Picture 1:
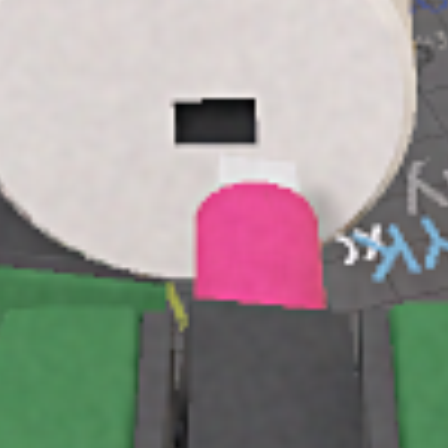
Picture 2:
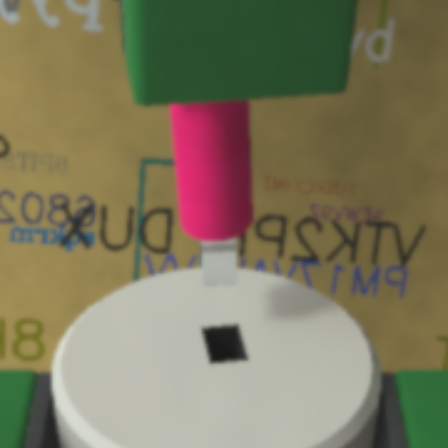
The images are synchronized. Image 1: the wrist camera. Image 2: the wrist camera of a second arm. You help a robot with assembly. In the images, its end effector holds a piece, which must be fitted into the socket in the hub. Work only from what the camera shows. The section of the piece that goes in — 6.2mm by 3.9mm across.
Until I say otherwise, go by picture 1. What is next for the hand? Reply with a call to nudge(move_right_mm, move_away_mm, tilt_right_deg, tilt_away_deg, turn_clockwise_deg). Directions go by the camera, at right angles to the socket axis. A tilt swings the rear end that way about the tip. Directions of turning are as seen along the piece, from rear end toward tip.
nudge(-3.4, 0.2, -2, 3, -9)
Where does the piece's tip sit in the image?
[254, 178]
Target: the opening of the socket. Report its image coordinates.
[215, 122]
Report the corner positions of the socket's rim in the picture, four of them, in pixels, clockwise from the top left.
[174, 100], [254, 100], [255, 144], [176, 144]
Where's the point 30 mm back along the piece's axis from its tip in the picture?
[263, 414]
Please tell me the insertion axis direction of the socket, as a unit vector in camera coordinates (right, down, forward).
[0.03, -0.67, 0.74]
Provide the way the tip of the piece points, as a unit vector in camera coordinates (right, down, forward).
[-0.01, -0.63, 0.78]
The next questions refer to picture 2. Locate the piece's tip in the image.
[220, 270]
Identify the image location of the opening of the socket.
[224, 343]
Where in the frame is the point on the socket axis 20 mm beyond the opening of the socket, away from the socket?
[226, 194]
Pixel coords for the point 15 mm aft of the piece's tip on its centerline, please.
[212, 150]
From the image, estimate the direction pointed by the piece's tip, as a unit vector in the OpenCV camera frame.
[0.06, 0.74, 0.67]
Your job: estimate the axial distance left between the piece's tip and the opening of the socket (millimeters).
8 mm
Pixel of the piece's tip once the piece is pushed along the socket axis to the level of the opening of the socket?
[220, 326]
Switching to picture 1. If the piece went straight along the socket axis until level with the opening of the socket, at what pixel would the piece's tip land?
[255, 122]
